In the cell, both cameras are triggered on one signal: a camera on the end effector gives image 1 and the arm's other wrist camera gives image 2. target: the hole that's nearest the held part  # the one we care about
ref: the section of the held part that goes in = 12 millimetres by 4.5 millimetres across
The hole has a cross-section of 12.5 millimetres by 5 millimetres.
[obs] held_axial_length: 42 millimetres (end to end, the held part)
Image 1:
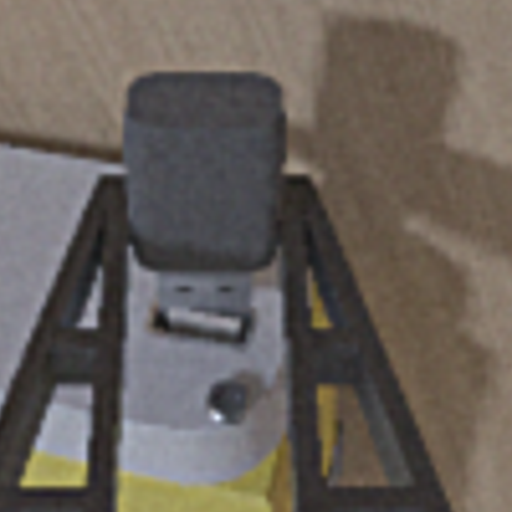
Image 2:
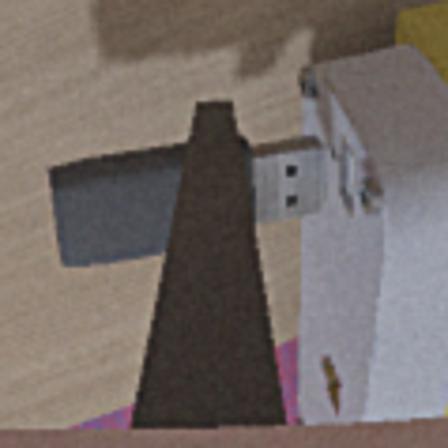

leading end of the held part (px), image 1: (204, 294)
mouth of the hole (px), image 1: (201, 321)
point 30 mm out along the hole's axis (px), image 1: (175, 192)
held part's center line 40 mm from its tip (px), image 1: (204, 112)
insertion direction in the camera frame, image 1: [0.09, 0.55, 0.83]
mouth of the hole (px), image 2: (347, 177)
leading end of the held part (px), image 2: (320, 173)
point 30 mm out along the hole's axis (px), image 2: (162, 222)
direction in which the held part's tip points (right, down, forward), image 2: [0.97, -0.15, 0.19]
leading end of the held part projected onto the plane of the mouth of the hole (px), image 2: (342, 167)
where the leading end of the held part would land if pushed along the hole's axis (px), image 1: (207, 308)
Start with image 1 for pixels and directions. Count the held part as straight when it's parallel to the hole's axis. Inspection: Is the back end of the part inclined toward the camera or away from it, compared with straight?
The back end is inclined 3° toward the camera.
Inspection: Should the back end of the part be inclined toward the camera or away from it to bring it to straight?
The back end should be inclined 3° away from the camera.
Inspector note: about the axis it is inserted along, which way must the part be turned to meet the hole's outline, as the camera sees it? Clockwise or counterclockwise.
clockwise
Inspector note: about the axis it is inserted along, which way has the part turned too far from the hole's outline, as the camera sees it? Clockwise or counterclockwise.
counterclockwise
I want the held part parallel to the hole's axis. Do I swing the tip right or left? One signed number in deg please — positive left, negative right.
-5
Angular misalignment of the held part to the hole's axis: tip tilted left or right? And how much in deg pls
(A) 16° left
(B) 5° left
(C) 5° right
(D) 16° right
B
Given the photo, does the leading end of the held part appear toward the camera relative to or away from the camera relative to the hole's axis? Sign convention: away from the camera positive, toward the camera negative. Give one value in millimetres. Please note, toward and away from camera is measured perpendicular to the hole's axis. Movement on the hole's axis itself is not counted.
2
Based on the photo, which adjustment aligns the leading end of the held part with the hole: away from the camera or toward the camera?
toward
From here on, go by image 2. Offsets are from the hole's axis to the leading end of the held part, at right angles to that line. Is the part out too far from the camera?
Yes
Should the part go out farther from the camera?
No
